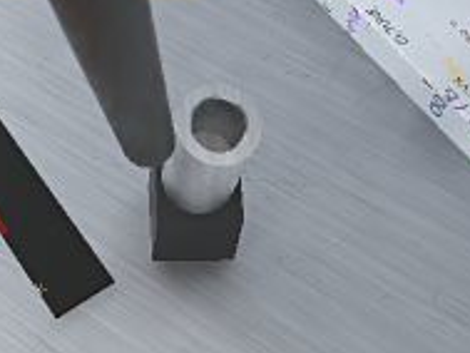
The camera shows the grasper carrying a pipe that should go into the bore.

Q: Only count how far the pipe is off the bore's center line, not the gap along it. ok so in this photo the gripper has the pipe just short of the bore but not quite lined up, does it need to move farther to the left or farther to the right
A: farther to the right
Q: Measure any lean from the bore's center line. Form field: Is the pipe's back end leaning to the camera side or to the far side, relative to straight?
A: The back end leans 9° to the camera side.
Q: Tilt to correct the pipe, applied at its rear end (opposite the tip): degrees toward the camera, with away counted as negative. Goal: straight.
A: -9°
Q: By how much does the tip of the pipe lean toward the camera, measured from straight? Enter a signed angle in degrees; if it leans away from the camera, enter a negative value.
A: -9°
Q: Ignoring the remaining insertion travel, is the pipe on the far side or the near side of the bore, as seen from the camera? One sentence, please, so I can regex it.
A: It is on the near side.
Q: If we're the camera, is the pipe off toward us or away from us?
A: toward us
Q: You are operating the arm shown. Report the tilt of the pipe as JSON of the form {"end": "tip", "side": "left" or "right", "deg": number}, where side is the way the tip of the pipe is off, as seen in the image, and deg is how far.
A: {"end": "tip", "side": "right", "deg": 4}
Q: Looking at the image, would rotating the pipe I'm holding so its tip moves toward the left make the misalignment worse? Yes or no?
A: No
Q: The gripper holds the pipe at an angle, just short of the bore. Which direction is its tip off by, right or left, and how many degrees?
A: Right, 4 degrees
